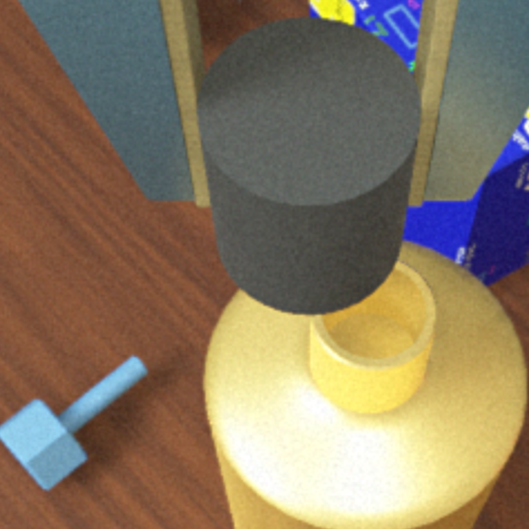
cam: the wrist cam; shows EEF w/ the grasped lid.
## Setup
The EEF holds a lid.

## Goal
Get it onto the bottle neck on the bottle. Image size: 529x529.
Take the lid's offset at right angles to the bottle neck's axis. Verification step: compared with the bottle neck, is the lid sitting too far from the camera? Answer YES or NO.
YES

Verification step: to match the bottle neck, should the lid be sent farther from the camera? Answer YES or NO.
NO

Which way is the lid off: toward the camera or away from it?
Away from the camera, 0.9 mm.

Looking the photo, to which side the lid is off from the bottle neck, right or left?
Left
